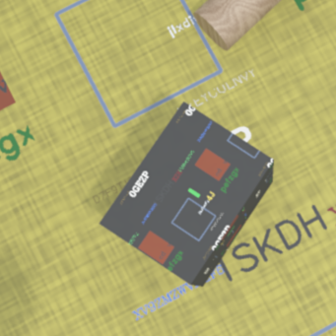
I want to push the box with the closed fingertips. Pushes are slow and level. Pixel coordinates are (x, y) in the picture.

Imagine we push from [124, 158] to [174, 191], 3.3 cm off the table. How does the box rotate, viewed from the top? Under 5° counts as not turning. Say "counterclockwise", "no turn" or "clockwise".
no turn

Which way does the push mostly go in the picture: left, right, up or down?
right
